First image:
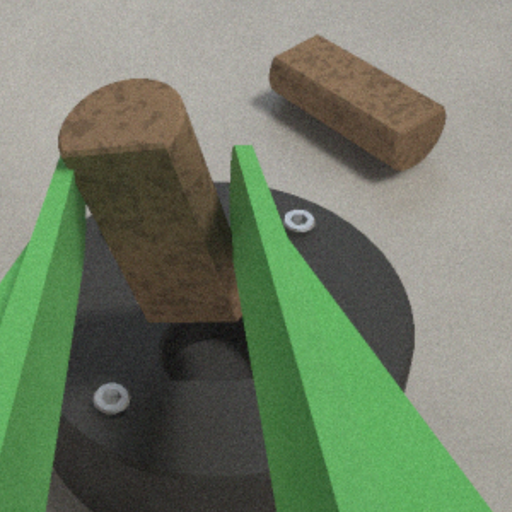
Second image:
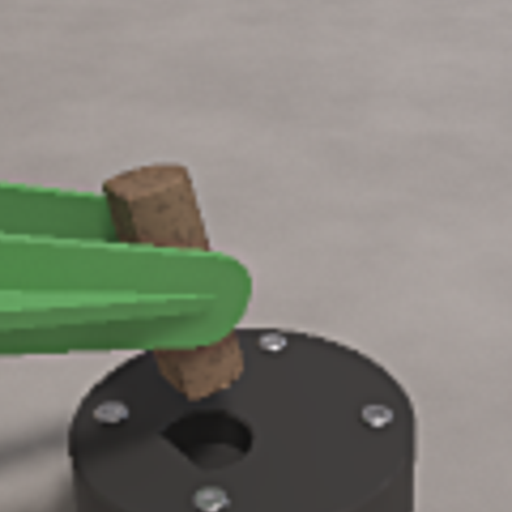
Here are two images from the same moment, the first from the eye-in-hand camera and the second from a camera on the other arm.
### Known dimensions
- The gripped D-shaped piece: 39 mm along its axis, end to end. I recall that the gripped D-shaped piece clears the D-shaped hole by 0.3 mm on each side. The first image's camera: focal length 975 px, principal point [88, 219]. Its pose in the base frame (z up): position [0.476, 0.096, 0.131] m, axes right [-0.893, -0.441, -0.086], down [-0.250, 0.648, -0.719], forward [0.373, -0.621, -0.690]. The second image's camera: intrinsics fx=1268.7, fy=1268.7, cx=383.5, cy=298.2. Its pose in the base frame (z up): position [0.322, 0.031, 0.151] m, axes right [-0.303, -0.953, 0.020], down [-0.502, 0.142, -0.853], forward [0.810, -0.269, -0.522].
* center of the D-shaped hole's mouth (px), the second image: [204, 439]
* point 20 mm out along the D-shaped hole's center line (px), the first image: [216, 267]
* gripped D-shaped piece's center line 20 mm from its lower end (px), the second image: [169, 281]
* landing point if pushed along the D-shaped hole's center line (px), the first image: [197, 344]
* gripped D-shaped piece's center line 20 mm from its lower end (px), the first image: [161, 217]
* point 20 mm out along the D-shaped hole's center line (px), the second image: [198, 350]
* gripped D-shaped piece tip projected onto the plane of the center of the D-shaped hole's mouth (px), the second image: [202, 428]
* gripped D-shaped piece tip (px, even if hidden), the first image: [197, 297]
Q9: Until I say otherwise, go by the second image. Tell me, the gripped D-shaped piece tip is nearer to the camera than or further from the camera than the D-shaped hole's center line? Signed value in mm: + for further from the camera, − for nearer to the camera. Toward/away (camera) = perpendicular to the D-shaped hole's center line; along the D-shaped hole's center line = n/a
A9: 3.4
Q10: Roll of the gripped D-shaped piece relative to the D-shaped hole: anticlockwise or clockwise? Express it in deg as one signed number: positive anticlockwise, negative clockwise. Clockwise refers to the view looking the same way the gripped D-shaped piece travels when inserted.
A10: -11
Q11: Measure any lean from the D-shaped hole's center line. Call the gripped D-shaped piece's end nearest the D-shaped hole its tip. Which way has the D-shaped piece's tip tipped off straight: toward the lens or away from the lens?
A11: Toward the lens, by 10°.
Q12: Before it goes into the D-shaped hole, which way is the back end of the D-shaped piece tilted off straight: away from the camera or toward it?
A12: The back end is tilted 10° away from the camera.
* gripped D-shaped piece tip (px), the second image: [199, 378]
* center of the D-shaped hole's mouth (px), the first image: [216, 351]
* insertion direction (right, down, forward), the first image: [0.09, 0.72, 0.69]
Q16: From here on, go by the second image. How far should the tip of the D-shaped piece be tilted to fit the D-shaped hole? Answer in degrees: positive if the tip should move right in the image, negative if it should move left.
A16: -12°
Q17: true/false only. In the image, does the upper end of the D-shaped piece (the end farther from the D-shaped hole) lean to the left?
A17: true
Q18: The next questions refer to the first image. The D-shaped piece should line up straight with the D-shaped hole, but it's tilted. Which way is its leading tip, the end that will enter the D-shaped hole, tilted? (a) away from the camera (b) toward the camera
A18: a
